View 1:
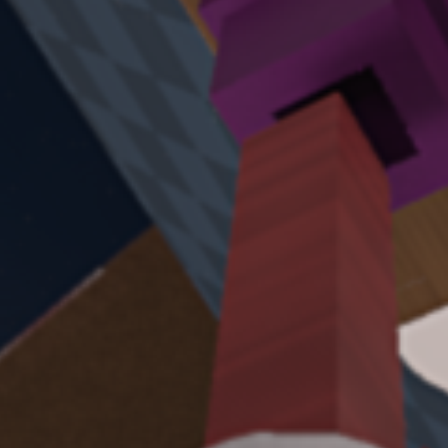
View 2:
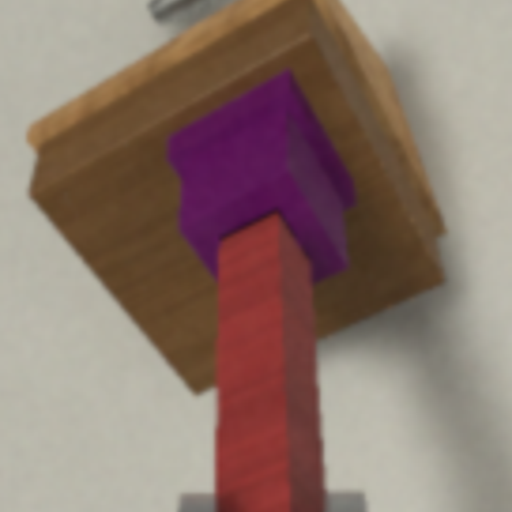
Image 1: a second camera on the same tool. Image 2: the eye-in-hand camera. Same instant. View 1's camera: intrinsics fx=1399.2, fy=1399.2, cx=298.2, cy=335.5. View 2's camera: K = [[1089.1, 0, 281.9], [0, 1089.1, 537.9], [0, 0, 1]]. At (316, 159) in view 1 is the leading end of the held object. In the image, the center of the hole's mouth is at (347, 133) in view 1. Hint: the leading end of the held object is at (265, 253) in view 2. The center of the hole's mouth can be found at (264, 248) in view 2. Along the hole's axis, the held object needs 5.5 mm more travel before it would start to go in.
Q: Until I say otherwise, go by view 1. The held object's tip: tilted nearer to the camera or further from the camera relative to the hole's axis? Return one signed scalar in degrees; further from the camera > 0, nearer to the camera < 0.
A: 0

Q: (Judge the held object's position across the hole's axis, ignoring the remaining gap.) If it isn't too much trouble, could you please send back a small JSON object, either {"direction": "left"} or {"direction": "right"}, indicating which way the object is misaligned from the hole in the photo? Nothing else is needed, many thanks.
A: {"direction": "left"}

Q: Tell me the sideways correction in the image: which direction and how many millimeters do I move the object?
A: Right, 3 mm

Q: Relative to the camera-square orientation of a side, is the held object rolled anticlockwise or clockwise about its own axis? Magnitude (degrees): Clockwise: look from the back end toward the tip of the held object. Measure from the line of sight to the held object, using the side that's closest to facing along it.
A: 30° anticlockwise

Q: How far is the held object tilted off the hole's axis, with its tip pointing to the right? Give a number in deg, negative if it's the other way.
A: 0
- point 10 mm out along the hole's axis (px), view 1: (347, 183)
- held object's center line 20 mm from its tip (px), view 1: (313, 271)
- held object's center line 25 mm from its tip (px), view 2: (267, 358)
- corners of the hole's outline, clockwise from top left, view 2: (218, 238), (277, 208), (310, 259), (253, 287)
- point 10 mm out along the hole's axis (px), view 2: (265, 286)
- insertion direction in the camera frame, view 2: [-0.02, -0.75, 0.66]
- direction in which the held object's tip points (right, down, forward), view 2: [-0.03, -0.75, 0.66]
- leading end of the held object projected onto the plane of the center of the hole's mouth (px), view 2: (264, 232)
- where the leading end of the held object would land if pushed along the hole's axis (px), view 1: (317, 133)

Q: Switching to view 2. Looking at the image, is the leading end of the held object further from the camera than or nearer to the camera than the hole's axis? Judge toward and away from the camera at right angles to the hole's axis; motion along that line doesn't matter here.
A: nearer

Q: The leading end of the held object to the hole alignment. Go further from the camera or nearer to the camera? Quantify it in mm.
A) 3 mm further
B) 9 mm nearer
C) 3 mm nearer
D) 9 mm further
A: A

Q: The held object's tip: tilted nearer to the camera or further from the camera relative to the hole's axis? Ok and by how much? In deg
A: 0°
